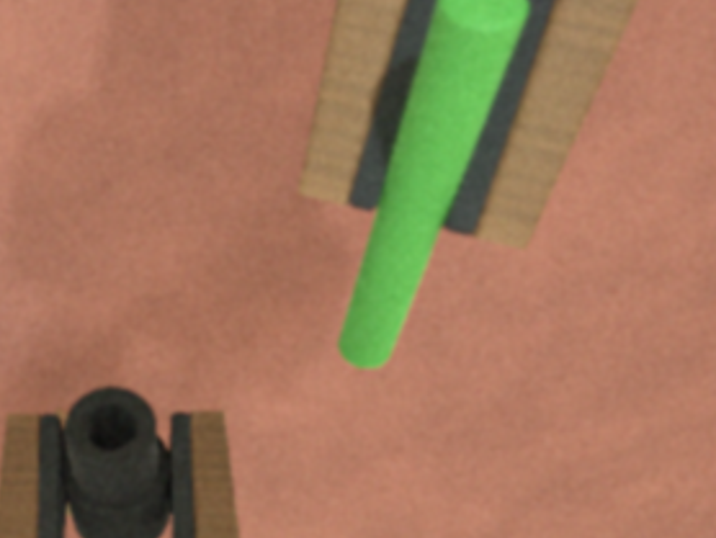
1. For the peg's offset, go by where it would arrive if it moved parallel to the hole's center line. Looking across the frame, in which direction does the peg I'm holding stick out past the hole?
To the right.
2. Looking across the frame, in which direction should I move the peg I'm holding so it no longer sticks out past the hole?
To the left.
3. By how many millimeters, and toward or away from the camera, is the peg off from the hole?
8.6 mm away from the camera.
